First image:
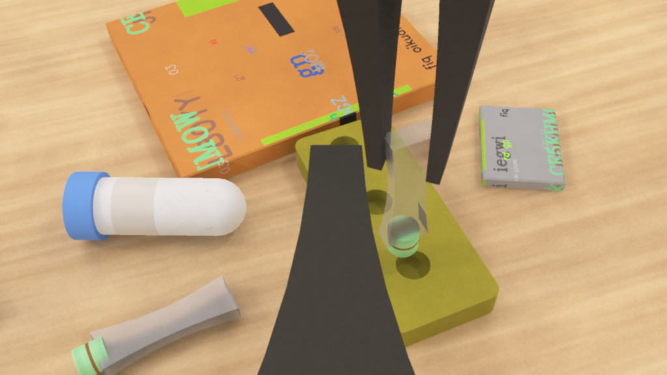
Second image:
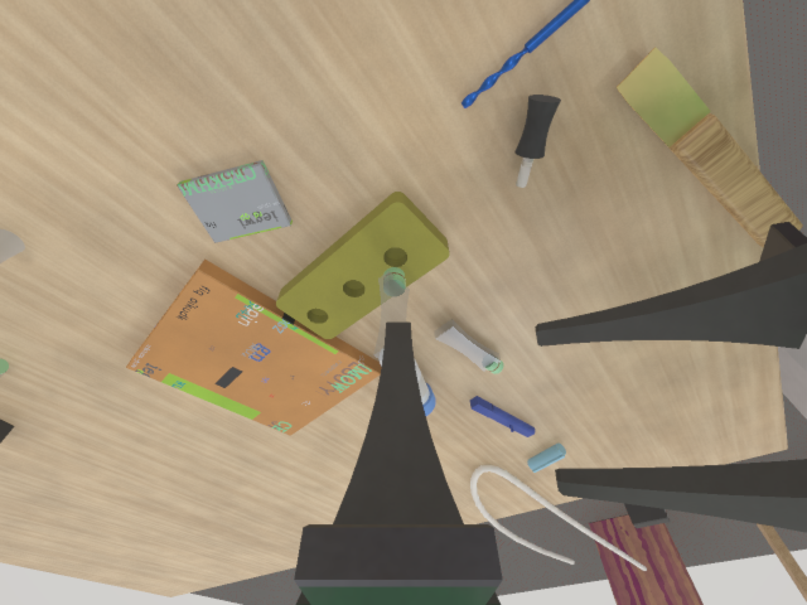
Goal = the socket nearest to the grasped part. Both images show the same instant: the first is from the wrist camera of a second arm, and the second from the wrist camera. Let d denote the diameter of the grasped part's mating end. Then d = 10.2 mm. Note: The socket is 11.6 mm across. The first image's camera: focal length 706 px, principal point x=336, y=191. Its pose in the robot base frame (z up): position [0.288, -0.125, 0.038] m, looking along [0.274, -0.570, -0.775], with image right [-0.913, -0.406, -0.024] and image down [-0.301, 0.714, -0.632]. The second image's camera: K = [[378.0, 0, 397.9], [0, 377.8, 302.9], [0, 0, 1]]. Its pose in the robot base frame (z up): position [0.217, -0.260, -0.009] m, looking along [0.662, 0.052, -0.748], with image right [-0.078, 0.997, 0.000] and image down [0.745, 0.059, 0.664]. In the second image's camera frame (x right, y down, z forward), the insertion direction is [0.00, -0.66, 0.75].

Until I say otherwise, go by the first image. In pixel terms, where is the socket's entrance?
x=413, y=264
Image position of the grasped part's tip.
x=402, y=245
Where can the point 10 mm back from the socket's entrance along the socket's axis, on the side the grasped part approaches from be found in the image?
x=415, y=247
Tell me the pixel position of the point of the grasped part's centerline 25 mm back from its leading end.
x=406, y=197
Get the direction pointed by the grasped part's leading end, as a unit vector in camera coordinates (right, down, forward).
[0.02, 0.63, 0.77]
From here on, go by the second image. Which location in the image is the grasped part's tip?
x=394, y=275
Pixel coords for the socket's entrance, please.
x=395, y=257
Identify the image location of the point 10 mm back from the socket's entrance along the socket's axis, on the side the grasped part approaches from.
x=395, y=269
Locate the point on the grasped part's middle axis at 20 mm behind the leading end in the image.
x=393, y=303
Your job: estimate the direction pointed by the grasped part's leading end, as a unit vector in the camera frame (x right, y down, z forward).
[0.00, -0.66, 0.75]
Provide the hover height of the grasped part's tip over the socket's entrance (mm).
8.4
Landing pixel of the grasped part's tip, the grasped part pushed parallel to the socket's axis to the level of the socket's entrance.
x=394, y=265
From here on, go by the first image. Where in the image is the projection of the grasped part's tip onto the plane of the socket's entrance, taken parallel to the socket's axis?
x=400, y=259
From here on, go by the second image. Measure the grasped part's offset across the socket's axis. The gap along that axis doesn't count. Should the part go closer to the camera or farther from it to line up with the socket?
Closer
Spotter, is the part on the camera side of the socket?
No
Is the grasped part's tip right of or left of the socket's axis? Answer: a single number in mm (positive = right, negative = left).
-0.5
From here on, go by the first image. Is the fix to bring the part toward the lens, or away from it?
Toward the lens, 1.4 mm.
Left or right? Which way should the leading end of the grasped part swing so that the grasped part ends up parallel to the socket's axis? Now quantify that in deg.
0°
